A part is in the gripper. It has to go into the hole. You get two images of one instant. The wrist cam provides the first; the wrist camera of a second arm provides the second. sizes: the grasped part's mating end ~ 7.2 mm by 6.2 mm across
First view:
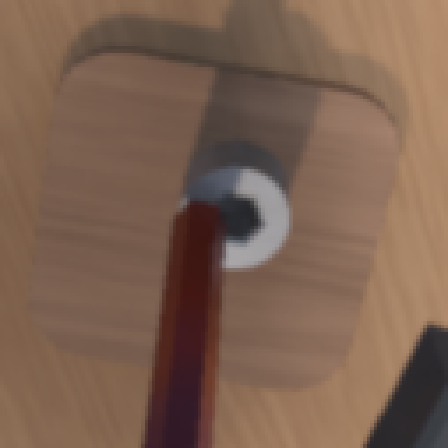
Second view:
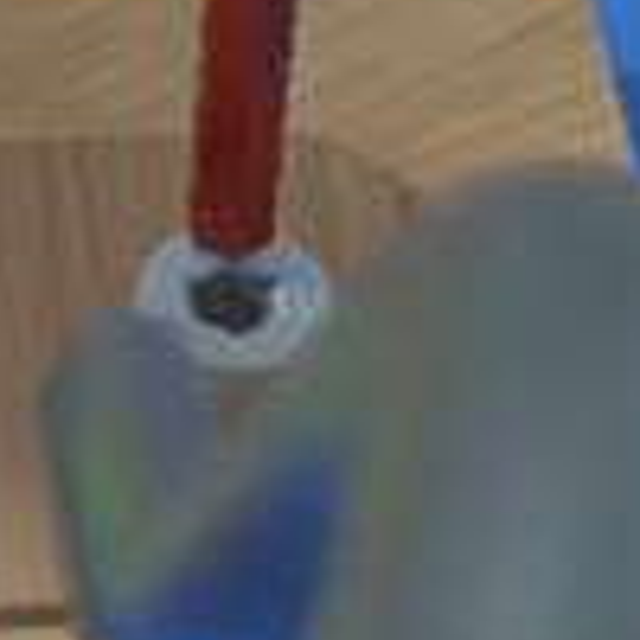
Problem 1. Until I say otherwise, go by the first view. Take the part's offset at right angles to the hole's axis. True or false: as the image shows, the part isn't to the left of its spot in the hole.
False

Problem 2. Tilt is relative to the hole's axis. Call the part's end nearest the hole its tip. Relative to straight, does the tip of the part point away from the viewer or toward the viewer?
toward
